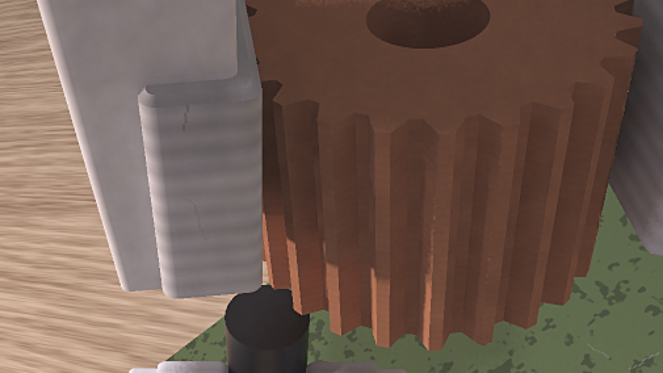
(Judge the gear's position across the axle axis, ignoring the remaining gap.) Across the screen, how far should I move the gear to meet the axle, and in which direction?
12.9 mm to the left
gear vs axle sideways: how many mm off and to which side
12.9 mm, right
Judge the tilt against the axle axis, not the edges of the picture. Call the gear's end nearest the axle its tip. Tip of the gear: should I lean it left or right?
Left.
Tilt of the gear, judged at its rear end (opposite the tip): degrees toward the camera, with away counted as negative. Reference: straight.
-3.0°
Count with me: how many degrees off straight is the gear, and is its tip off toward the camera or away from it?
3.0 degrees, toward the camera.
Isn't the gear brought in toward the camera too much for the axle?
No
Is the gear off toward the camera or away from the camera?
away from the camera
